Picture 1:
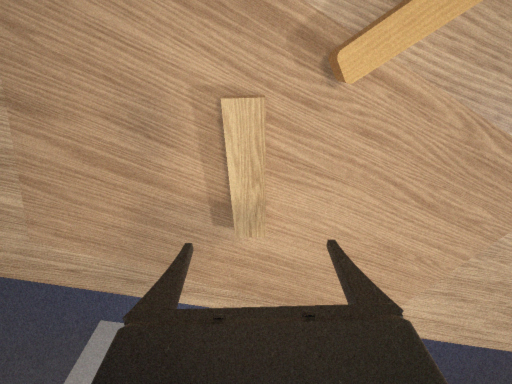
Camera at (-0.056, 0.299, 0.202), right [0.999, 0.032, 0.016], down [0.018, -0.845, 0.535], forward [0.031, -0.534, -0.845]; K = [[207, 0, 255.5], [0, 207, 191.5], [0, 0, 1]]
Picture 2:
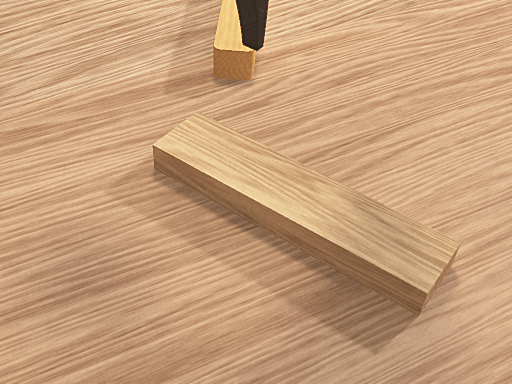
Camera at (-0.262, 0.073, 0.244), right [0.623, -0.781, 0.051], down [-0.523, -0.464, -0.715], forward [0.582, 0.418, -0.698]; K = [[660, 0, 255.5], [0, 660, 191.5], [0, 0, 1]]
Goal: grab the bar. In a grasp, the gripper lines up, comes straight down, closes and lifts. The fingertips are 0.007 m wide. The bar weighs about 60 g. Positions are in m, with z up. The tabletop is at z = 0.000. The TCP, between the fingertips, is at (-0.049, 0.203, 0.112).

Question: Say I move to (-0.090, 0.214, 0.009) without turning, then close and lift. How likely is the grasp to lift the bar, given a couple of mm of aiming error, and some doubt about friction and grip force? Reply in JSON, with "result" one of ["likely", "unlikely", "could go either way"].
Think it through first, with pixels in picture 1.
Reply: Open fingertips: (174, 160) and (257, 158)
Their height above the table: 0.009 m
Way in: a finger hits the bar at (257, 163).
Answer: {"result": "unlikely"}

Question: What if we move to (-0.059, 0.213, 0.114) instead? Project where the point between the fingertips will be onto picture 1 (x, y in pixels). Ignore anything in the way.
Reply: (243, 235)

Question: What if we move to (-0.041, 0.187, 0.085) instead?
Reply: (268, 233)

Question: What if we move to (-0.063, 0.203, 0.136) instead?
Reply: (234, 279)

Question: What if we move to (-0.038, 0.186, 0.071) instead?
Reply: (270, 222)

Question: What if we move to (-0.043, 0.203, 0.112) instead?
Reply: (269, 244)

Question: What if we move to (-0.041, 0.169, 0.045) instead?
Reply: (263, 218)

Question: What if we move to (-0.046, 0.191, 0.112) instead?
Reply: (263, 257)

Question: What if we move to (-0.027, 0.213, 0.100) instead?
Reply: (294, 220)
